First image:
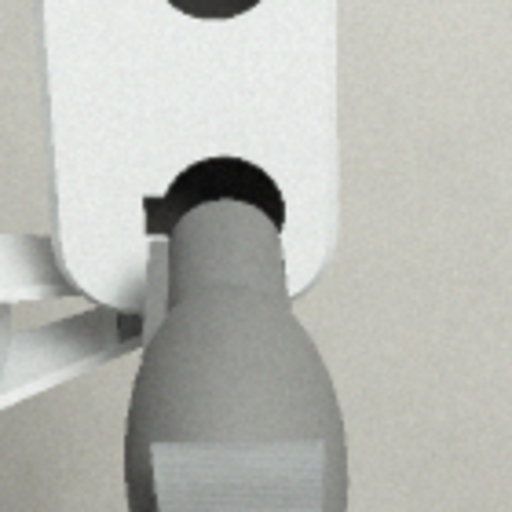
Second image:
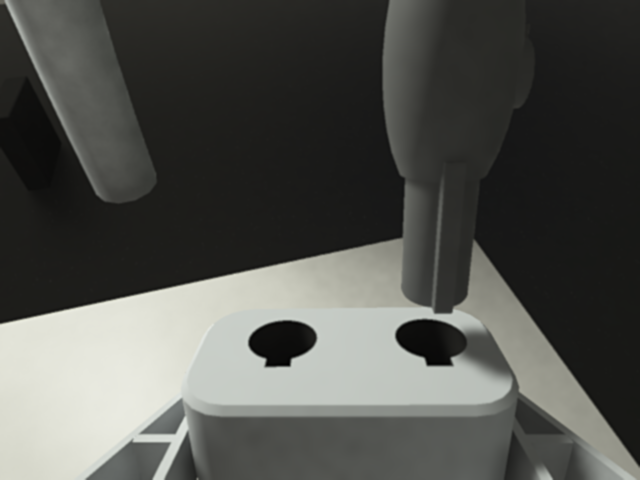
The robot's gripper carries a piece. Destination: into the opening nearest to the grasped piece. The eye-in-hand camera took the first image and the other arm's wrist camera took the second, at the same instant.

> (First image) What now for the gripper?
It's lined up and straight, so guide it straight in.

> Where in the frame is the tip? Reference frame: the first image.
(224,250)

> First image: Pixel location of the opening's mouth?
(223,213)

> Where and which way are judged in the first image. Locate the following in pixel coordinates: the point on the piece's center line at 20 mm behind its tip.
(230,354)

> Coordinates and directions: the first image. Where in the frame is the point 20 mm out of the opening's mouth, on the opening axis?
(227,306)

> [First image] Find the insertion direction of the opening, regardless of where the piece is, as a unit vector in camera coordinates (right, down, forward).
[0.05, -0.37, 0.93]

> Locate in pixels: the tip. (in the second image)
(433,292)

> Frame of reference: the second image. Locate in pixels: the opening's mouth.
(430,337)

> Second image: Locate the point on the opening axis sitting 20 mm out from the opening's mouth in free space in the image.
(438,226)

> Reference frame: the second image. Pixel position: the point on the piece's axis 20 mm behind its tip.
(442,170)

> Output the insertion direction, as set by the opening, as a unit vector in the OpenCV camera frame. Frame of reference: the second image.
[0.03, 0.93, 0.37]

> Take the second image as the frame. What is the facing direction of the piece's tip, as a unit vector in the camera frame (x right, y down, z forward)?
[0.03, 0.93, 0.37]

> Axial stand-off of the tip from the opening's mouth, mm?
9 mm

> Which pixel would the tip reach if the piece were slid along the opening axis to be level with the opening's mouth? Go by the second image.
(430,337)

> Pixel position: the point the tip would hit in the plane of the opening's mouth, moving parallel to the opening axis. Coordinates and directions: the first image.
(223,213)
